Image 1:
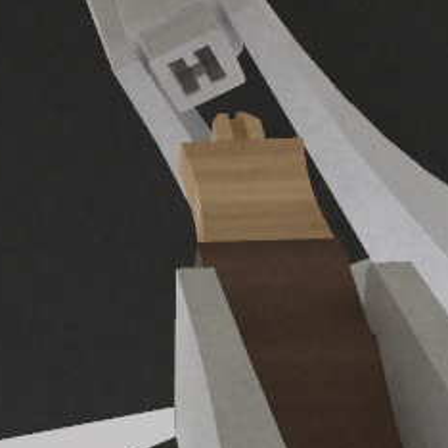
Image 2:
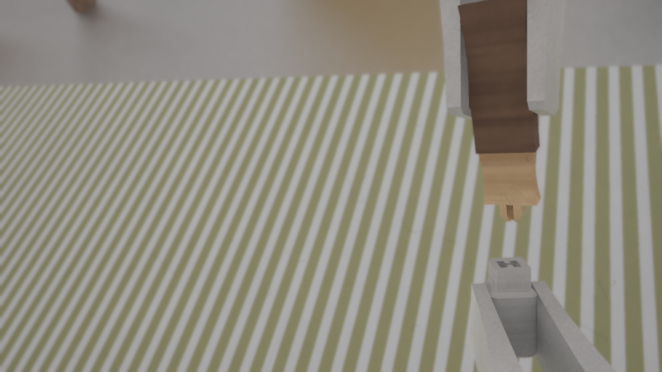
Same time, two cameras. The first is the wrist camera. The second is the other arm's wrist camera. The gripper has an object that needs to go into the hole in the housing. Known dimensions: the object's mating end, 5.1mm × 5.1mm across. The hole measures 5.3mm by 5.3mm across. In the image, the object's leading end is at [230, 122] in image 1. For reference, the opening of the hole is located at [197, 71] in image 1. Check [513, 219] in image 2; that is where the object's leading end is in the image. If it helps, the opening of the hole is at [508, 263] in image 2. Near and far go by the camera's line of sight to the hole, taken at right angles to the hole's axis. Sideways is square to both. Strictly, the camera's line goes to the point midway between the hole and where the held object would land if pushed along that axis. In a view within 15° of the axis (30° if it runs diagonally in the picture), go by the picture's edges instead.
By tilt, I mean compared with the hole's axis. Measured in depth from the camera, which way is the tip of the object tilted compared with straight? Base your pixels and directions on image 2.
Away from the camera
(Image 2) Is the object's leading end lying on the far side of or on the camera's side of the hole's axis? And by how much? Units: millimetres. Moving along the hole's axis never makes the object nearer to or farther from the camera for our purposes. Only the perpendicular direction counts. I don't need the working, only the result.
0.8 mm to the far side
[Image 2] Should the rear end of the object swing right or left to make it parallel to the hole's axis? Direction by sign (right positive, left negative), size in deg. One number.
4
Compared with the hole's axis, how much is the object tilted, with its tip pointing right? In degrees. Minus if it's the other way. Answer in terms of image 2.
4
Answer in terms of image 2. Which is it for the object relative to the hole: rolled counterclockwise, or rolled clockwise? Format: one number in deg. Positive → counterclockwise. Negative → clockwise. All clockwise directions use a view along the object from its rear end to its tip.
-28
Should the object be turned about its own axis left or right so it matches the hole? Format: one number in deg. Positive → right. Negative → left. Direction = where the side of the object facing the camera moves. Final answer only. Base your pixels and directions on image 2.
28
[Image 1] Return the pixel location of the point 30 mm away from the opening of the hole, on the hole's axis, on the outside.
[266, 241]
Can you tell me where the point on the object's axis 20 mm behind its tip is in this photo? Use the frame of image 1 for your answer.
[269, 267]
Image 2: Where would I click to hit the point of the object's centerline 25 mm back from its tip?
[505, 124]
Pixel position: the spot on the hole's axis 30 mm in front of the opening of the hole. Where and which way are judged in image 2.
[508, 148]
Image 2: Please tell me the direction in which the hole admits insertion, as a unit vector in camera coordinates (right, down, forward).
[0.07, 0.98, 0.19]
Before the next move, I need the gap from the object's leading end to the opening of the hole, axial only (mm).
11.6
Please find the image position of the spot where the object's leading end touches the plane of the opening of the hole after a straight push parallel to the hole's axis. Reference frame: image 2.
[513, 262]
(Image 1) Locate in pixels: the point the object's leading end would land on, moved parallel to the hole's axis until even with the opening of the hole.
[205, 63]
